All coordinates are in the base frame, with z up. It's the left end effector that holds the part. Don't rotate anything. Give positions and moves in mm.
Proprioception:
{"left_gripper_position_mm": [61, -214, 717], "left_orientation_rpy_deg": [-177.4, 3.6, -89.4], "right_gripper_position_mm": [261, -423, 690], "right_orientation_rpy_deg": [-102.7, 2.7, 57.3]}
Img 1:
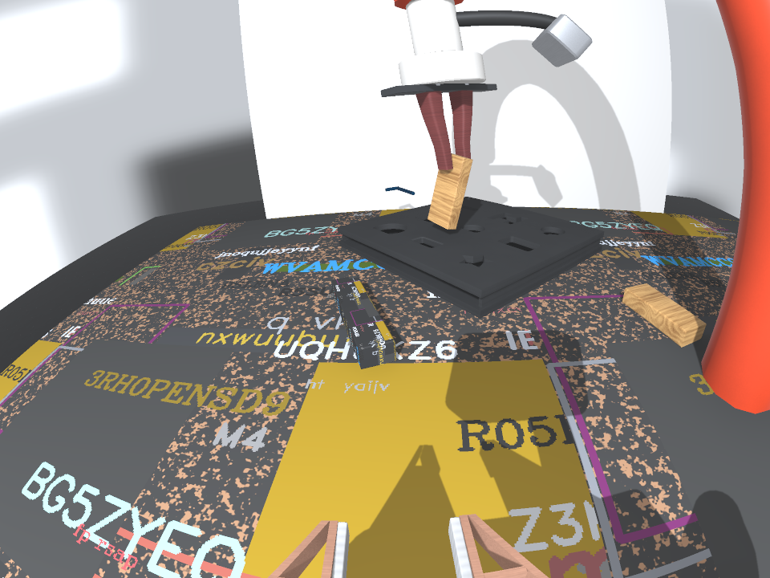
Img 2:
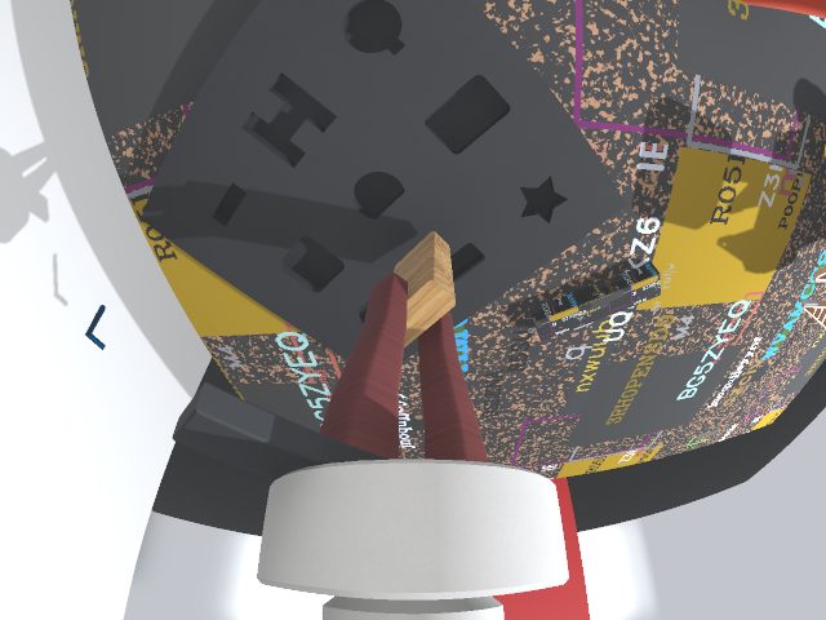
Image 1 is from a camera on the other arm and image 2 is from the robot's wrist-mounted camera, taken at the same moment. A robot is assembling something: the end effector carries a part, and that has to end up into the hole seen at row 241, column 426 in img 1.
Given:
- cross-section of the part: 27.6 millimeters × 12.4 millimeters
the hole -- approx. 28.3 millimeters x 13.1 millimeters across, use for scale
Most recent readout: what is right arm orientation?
[-102.7, 2.7, 57.3]
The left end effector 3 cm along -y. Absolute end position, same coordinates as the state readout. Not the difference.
[61, -244, 717]
